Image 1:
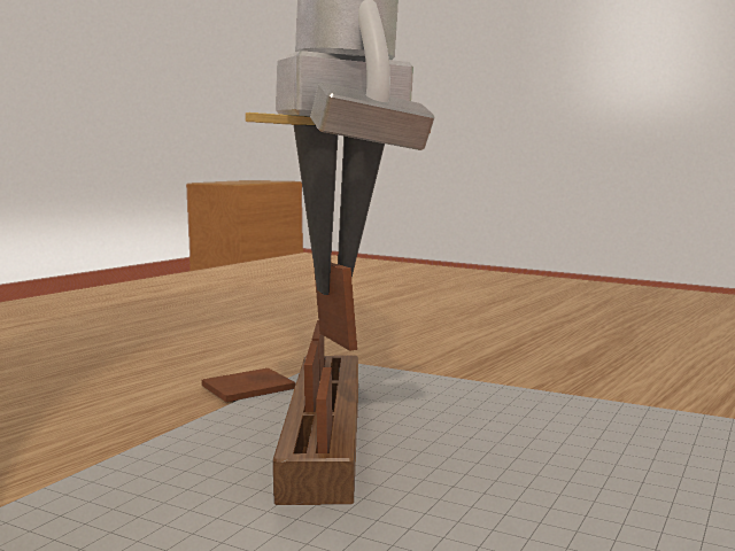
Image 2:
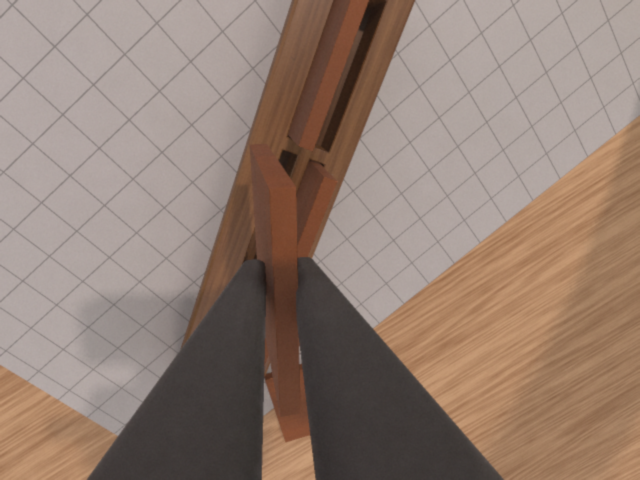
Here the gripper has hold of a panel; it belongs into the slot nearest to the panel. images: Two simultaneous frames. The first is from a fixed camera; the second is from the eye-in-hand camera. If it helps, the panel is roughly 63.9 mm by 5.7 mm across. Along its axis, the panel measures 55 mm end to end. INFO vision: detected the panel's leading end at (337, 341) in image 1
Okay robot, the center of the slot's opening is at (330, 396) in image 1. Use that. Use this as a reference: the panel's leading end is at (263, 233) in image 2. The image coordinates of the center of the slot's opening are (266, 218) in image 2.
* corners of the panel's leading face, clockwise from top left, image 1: (319, 333), (327, 332), (357, 349), (349, 351)
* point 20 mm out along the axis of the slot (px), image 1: (330, 369)
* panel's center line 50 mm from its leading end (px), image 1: (331, 270)
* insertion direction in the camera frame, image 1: [0.01, 0.99, 0.16]
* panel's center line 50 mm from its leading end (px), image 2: (284, 306)
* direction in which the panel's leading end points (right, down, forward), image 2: [-0.23, -0.38, 0.89]
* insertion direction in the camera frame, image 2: [-0.17, -0.35, 0.92]
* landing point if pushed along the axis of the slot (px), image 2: (259, 202)
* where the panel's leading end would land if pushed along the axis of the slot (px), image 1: (338, 399)
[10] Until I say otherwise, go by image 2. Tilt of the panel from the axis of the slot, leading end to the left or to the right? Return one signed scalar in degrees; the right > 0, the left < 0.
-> -3
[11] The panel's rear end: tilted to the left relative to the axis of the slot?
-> no
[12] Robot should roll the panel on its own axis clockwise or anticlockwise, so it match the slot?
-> clockwise
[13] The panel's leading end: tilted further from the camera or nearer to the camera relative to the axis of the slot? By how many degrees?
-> nearer, 2°
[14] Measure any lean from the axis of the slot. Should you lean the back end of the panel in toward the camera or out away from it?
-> toward
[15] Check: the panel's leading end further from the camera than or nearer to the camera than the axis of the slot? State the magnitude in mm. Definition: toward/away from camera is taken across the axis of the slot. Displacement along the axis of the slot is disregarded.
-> nearer, 8 mm
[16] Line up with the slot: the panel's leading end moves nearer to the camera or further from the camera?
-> further
